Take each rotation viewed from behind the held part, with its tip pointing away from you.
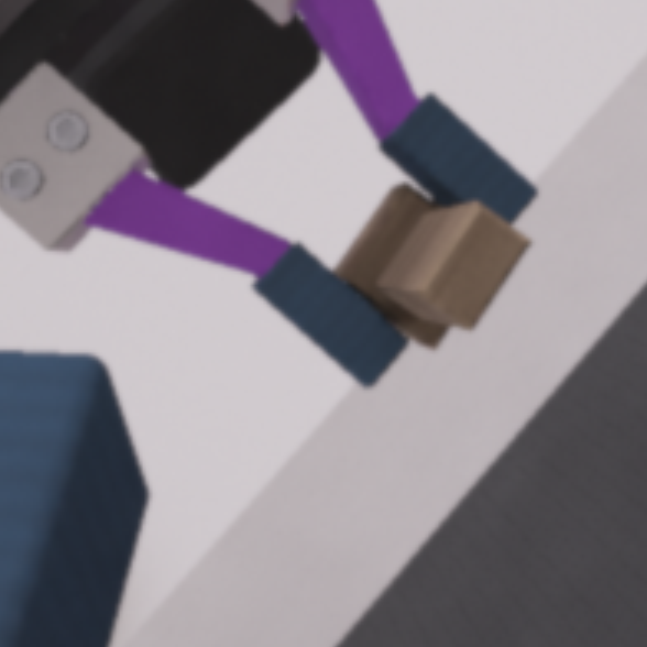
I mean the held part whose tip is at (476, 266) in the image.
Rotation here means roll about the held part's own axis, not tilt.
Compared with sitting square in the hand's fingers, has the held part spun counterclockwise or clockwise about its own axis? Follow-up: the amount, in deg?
6 degrees clockwise

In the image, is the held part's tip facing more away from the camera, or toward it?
toward
